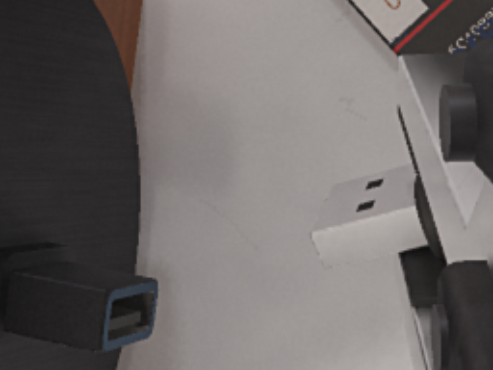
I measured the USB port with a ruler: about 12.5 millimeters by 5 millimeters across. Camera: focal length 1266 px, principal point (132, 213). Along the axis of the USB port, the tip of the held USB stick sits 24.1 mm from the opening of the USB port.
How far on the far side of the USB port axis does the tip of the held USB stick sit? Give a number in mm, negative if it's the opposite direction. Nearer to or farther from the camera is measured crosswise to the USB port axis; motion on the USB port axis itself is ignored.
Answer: -8.2

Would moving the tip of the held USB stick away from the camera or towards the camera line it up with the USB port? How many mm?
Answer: 8.2 mm away

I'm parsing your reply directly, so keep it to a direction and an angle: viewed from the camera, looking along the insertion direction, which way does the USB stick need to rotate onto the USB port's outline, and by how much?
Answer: clockwise 25°

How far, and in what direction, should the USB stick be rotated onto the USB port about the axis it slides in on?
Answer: 25 degrees clockwise

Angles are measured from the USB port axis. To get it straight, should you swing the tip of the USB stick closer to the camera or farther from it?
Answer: closer

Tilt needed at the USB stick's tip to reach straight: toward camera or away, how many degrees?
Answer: Toward, 8°

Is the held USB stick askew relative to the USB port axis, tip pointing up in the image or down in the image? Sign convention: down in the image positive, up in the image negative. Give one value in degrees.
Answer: +22

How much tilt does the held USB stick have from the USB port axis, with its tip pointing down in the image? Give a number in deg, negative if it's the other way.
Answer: +22

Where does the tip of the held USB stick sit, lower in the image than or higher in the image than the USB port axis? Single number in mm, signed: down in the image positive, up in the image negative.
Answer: -14.0

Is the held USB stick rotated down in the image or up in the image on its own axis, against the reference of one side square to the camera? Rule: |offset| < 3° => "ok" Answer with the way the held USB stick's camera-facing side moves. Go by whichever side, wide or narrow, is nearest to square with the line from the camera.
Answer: Down

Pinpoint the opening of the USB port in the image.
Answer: (131, 314)

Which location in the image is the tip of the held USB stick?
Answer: (327, 226)

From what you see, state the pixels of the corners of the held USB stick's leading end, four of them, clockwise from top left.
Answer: (331, 184), (346, 219), (323, 271), (307, 233)

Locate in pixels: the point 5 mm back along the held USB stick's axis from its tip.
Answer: (371, 215)

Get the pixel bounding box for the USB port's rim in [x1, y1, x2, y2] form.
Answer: [106, 290, 154, 341]

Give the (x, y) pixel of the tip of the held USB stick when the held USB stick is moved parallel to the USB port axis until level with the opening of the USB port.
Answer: (126, 192)
